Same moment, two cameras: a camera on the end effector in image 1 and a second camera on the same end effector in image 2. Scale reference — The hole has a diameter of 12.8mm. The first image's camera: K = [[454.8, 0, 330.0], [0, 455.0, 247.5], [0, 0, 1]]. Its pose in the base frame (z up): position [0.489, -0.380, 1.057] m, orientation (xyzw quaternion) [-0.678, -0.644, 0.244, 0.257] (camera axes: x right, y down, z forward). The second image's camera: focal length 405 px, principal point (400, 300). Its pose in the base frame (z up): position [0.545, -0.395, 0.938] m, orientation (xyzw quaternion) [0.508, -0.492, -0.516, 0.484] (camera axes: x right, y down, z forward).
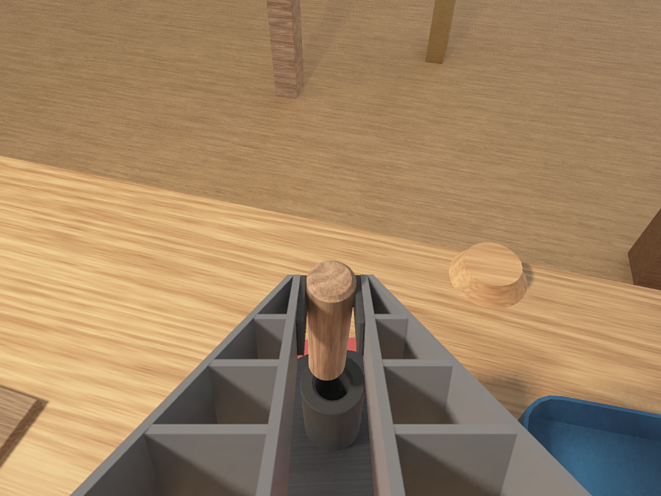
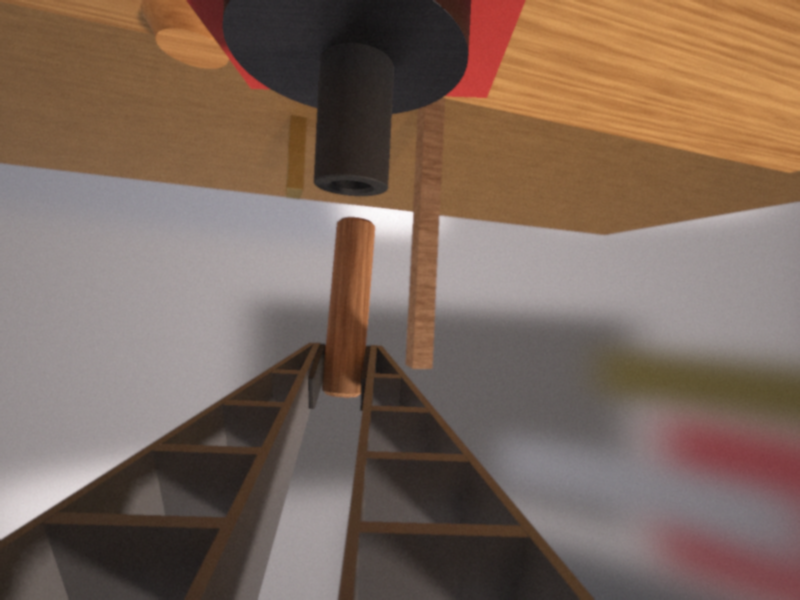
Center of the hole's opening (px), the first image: (332, 382)
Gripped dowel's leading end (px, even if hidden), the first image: (326, 363)
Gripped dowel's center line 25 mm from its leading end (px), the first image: (328, 331)
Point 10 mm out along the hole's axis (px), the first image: (332, 369)
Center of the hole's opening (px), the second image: (351, 187)
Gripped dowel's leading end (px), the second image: (356, 221)
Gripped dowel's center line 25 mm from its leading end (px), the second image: (349, 298)
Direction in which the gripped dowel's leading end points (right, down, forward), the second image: [0.07, -0.99, 0.09]
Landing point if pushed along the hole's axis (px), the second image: (358, 189)
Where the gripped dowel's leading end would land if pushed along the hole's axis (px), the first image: (326, 377)

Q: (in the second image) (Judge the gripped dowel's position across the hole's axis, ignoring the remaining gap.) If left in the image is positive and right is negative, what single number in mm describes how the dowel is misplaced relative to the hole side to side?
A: -2.2 mm

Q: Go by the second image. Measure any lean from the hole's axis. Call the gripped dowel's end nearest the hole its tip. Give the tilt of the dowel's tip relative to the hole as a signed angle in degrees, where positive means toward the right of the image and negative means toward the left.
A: +2°

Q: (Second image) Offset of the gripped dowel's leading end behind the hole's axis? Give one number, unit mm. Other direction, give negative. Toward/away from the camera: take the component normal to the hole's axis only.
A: +1.6

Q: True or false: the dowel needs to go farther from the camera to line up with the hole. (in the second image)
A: False

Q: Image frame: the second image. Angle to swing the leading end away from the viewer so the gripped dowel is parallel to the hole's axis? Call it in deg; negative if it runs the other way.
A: -5

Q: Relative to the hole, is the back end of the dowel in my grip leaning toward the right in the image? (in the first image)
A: Yes

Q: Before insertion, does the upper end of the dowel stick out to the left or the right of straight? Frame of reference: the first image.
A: right

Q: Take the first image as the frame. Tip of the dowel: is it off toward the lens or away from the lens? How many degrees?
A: Away from the lens, 5°
